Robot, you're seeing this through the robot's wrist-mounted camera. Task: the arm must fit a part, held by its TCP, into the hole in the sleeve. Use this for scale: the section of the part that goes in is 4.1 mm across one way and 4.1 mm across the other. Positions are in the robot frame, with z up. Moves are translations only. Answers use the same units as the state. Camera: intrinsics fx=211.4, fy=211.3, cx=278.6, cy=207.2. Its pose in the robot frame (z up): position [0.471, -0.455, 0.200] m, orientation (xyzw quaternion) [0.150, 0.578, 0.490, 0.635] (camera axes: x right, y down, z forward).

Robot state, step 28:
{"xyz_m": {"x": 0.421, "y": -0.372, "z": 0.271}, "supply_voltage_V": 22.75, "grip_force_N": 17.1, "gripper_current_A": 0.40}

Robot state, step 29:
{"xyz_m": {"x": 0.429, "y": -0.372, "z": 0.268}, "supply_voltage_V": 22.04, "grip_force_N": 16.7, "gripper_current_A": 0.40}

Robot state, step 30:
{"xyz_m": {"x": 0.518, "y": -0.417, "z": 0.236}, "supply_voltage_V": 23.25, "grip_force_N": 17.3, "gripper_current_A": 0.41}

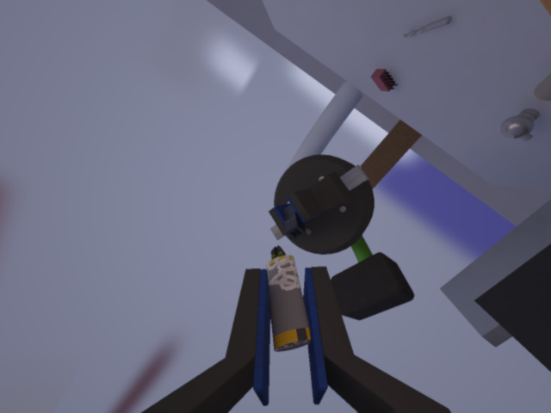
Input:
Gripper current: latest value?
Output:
0.41 A
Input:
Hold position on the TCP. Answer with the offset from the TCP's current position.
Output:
{"x": 0.000, "y": 0.000, "z": 0.000}
